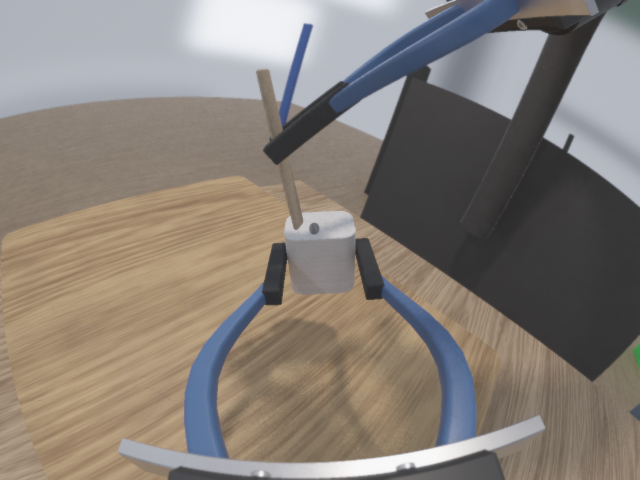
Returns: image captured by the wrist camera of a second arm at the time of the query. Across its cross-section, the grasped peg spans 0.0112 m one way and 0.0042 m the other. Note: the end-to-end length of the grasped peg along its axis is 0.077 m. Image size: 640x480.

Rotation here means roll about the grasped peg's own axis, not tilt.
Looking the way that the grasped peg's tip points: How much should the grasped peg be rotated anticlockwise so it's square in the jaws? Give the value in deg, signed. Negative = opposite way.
14
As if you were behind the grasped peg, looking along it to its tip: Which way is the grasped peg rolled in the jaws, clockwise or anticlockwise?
Clockwise
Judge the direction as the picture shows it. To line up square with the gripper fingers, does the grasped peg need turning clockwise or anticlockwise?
Anticlockwise
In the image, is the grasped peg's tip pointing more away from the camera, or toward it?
Away
